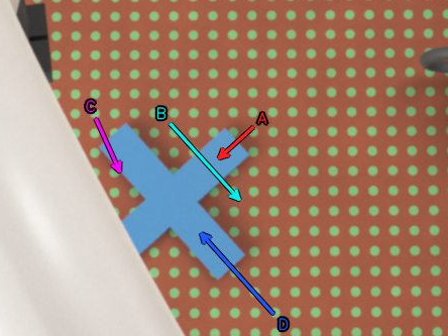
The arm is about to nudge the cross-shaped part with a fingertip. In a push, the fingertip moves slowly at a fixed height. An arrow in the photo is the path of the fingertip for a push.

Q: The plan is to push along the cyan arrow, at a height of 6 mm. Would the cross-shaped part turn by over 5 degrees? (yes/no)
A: yes
